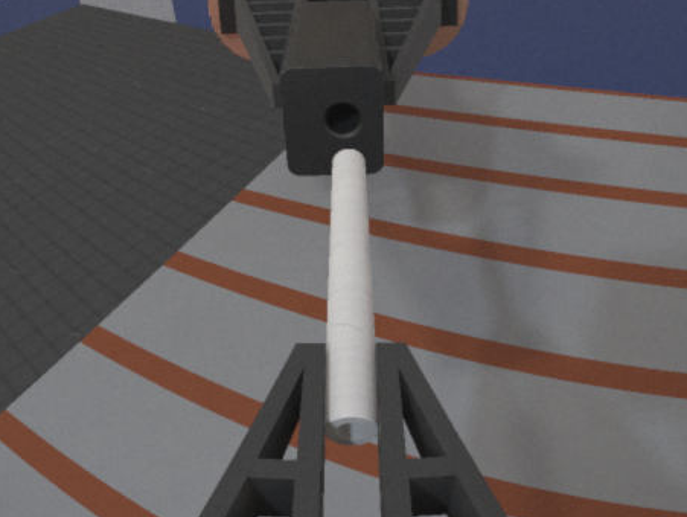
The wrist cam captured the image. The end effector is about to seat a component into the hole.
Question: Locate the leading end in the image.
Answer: [348, 163]

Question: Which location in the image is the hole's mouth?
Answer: [342, 120]

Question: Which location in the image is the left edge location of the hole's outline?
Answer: [325, 120]

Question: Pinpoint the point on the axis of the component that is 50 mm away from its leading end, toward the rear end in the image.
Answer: [350, 326]

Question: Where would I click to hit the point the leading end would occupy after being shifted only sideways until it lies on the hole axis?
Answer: [342, 166]

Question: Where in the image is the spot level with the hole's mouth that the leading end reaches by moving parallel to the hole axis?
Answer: [348, 117]

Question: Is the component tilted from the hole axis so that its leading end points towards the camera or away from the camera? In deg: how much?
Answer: 0°

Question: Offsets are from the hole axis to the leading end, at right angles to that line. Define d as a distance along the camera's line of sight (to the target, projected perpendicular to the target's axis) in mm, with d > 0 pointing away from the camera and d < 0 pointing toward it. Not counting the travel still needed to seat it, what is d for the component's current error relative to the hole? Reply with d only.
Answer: -0.8

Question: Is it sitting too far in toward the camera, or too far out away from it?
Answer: Too far in toward the camera

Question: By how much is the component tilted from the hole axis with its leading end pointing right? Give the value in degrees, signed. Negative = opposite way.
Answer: 0
